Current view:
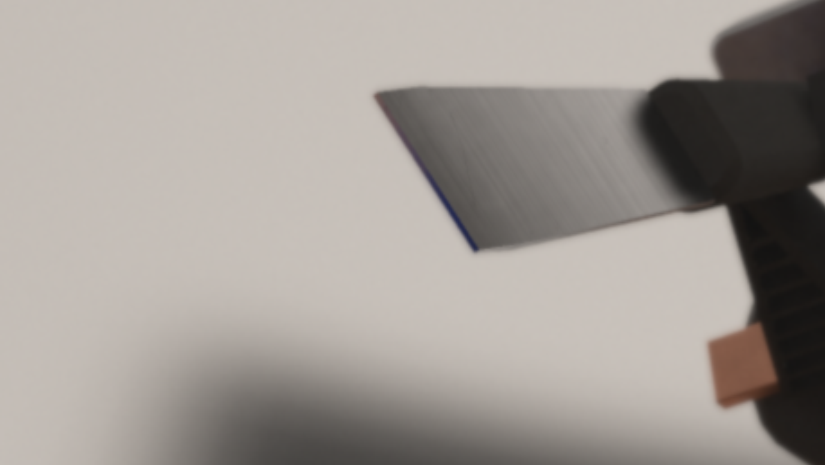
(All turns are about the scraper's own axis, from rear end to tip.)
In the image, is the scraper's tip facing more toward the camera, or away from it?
Toward
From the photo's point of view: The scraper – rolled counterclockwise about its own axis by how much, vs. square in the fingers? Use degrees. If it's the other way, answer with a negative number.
+13.2
